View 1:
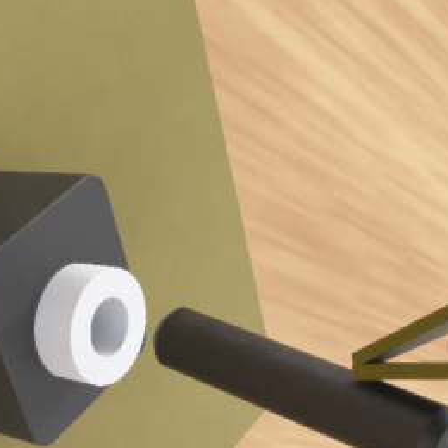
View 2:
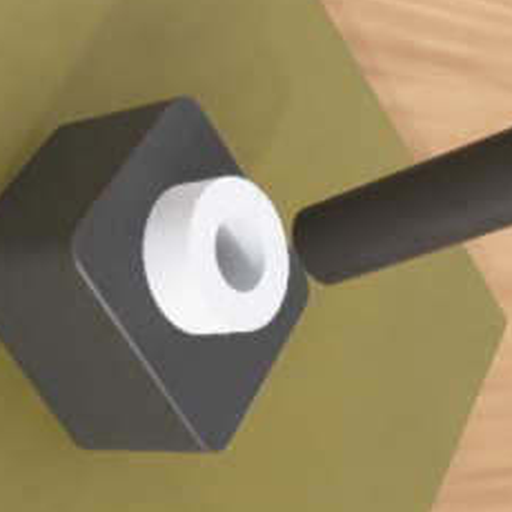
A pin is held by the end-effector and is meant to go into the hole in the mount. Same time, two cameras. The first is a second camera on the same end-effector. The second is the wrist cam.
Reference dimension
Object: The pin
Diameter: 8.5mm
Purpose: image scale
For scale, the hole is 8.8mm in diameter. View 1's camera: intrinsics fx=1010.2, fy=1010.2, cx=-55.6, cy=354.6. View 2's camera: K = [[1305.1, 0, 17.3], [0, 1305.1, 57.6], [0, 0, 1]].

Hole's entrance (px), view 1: (109, 327)
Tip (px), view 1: (166, 333)
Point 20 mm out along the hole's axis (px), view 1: (233, 348)
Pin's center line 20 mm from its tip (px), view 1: (296, 385)
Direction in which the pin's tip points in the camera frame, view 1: [-0.65, -0.34, 0.68]
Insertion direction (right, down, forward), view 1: [-0.68, -0.16, 0.72]
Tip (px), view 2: (308, 249)
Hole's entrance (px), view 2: (240, 252)
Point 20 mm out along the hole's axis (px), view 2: (397, 234)
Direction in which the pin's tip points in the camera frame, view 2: [-0.62, 0.38, 0.69]
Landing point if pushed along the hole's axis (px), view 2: (239, 257)
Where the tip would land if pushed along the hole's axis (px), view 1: (111, 323)

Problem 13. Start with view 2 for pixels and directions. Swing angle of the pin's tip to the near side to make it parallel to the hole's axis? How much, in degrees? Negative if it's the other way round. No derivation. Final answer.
0.9

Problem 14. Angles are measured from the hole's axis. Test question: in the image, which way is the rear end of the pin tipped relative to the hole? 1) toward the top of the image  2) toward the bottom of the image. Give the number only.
1

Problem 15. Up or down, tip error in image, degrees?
Down 10.6°

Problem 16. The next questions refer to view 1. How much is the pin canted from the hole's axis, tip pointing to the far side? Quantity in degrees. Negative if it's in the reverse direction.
-1.5
